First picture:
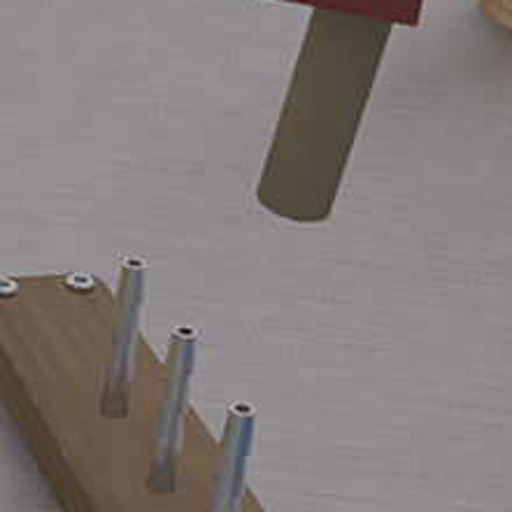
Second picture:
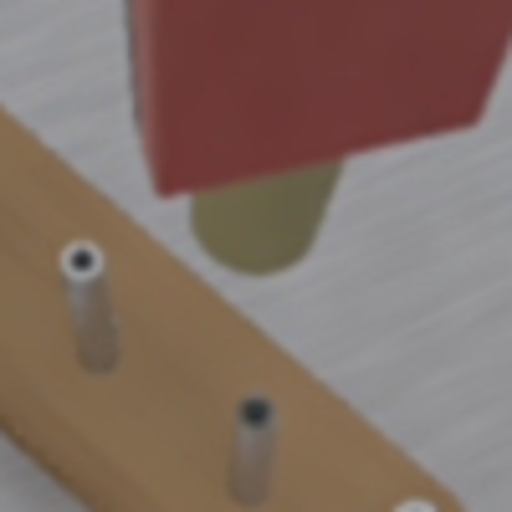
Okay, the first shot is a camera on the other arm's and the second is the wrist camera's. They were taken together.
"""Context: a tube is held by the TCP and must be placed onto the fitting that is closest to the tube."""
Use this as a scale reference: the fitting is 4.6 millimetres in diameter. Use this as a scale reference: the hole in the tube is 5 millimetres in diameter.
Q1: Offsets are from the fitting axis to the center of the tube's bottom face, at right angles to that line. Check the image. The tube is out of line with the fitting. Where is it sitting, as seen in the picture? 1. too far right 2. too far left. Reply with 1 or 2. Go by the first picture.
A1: 1
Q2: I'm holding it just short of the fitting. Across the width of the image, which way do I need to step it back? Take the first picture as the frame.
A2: To the left.
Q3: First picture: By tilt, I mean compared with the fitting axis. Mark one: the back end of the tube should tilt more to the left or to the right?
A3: left
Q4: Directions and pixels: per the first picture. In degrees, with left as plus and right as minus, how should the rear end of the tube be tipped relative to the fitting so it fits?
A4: +7°
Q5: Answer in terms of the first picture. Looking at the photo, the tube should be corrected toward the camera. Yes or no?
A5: Yes
